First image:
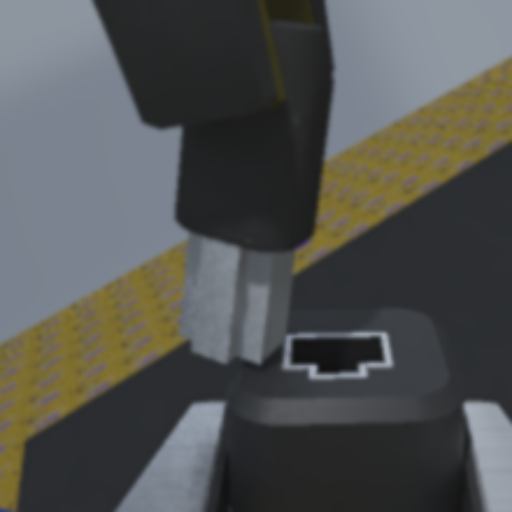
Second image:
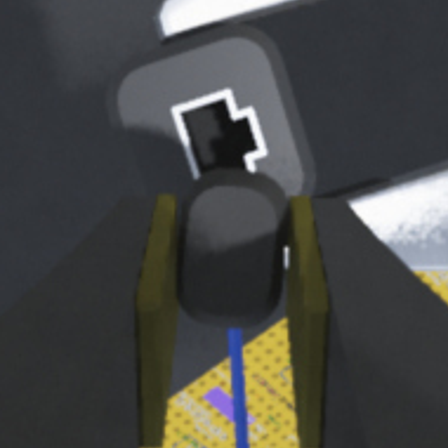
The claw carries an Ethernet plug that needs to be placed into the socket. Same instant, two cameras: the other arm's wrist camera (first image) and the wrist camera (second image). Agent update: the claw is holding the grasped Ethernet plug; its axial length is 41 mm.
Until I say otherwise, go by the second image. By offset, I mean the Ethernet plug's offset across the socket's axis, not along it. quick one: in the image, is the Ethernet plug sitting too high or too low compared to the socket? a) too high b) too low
b

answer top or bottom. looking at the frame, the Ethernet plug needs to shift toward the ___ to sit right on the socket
top

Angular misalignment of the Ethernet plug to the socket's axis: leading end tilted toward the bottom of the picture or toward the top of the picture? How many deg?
7.7 deg down

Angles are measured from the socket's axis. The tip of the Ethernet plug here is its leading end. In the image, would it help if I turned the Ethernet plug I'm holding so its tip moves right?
No

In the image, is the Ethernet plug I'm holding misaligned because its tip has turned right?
Yes

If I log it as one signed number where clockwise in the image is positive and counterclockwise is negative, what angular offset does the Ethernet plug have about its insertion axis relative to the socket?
23.5°
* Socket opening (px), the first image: (337, 350)
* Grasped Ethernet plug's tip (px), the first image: (232, 339)
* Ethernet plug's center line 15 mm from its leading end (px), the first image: (244, 228)
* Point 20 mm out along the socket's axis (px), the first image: (335, 199)
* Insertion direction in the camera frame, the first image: [0.01, 0.98, 0.19]
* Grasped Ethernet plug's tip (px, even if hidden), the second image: (242, 237)
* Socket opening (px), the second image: (215, 145)
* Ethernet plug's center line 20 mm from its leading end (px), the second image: (237, 243)
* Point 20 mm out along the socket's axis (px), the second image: (210, 158)
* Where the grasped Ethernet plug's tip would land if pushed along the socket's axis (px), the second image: (242, 235)
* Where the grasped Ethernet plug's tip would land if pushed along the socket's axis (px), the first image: (232, 351)
